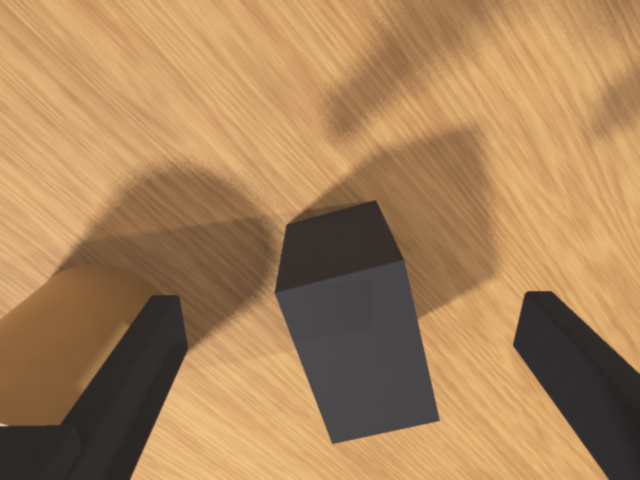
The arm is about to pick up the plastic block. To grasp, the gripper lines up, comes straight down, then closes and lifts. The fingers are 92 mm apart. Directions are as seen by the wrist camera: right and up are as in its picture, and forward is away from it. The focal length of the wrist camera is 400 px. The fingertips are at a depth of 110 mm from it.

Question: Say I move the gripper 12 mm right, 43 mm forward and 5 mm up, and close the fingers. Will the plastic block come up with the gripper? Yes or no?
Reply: Yes
